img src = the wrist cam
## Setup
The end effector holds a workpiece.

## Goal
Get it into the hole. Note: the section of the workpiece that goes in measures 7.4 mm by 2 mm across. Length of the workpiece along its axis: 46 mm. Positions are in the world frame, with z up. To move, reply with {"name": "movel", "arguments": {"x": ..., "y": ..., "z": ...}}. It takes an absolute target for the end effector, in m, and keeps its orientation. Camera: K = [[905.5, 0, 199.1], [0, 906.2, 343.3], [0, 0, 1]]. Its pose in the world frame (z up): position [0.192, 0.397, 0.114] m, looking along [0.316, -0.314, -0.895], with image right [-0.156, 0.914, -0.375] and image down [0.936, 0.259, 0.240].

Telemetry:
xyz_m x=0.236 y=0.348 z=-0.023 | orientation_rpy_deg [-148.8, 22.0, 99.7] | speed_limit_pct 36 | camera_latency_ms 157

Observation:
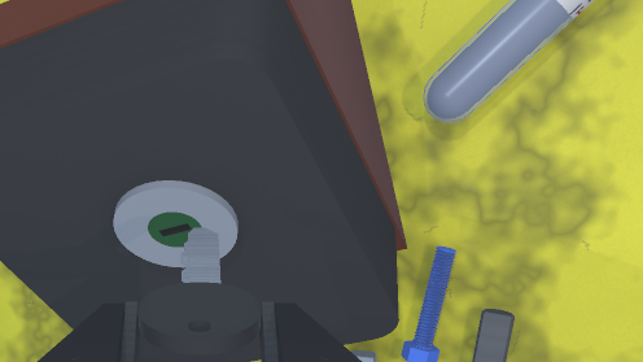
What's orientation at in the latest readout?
[-148.8, 22.0, 99.7]
